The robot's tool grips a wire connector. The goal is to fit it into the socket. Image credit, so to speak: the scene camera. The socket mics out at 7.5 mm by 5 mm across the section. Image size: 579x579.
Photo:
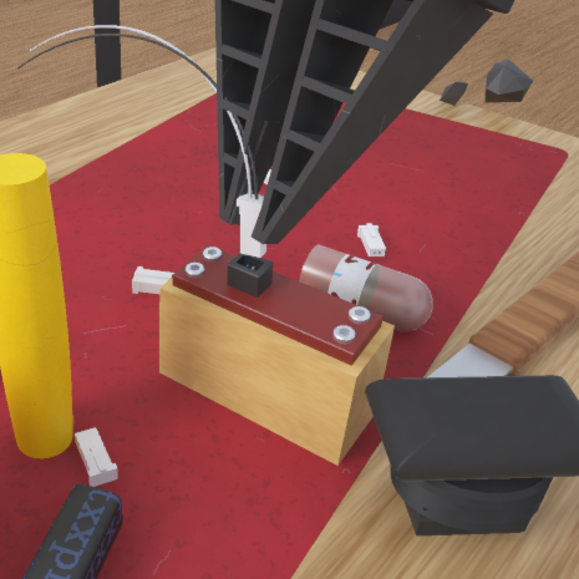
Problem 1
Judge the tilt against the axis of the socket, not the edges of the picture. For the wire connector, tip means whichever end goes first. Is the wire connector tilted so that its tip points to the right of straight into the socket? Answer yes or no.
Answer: yes

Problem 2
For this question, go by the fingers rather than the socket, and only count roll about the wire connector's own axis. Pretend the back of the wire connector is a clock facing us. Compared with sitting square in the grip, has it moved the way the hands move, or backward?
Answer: It has moved backward, 21°.

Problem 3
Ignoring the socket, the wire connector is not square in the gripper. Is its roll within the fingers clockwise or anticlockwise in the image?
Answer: Anticlockwise

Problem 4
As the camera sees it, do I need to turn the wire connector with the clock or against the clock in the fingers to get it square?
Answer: with

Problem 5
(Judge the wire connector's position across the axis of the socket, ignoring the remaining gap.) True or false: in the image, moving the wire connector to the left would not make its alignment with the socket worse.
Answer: True

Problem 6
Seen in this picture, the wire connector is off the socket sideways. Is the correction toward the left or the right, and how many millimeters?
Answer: Toward the left, 0.8 mm

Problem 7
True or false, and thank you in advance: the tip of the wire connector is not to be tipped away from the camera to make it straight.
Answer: False

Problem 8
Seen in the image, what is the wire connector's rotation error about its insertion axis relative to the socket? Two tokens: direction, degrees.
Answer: anticlockwise 8

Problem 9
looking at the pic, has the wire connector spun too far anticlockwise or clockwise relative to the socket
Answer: anticlockwise

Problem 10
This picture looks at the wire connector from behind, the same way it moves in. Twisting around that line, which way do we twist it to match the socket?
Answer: Clockwise.

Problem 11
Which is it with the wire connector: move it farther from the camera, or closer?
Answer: Move it closer to the camera, 1.3 mm.
